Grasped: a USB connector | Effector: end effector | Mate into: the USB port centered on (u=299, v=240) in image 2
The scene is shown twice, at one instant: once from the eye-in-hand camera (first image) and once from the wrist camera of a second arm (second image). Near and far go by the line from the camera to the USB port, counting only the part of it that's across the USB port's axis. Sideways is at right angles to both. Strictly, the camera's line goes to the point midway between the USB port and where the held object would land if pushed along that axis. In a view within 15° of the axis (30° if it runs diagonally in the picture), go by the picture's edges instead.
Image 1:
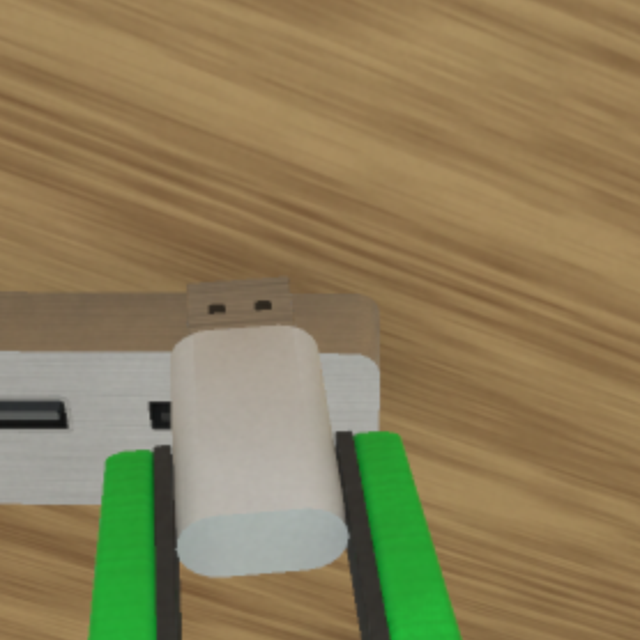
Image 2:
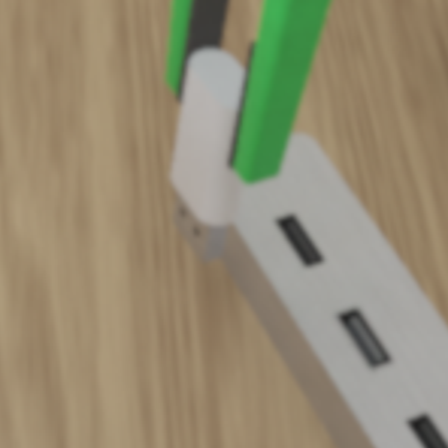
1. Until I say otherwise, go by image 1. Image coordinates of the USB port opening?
(196, 416)
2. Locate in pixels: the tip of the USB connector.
(238, 294)
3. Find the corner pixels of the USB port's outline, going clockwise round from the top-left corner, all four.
(147, 401), (243, 401), (245, 431), (151, 430)
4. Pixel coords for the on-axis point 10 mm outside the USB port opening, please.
(188, 466)
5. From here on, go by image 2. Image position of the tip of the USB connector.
(196, 239)
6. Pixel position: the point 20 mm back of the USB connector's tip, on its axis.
(209, 165)
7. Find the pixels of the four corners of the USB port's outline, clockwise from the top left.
(272, 219), (294, 212), (326, 261), (305, 268)
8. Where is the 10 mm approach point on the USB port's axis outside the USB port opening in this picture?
(311, 210)
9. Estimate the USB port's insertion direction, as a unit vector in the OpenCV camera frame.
[-0.07, 0.67, 0.74]
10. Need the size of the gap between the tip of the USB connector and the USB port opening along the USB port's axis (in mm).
1.3
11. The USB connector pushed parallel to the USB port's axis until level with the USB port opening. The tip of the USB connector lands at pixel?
(195, 242)
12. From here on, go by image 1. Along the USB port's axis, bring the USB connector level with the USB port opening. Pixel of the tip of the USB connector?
(239, 288)
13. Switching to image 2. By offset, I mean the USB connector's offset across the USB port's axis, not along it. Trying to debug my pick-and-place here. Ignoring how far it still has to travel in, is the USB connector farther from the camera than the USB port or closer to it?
Closer
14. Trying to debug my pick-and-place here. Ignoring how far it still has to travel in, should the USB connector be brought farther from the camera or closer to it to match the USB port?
Farther
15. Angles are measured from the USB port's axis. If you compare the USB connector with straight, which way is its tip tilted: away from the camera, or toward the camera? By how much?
Toward the camera, 6.5 degrees
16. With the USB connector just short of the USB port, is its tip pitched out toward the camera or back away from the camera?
Out toward the camera
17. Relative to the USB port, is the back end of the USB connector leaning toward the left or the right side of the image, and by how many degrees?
Toward the left side, 4.6 degrees
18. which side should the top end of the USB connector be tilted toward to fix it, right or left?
right
